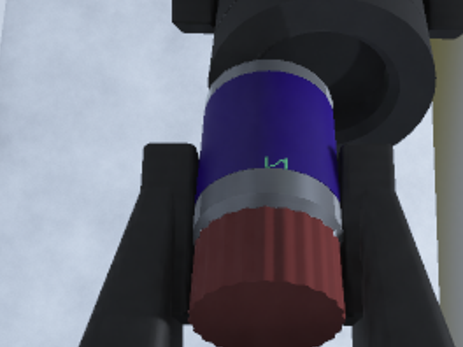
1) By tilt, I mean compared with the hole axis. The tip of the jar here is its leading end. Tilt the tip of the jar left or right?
Right
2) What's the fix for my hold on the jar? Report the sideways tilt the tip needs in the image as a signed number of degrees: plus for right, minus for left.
1.6°
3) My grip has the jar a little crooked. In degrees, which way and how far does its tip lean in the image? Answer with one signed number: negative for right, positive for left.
1.6°
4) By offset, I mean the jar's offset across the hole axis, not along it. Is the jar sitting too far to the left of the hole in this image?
Yes
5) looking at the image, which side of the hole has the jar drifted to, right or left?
left
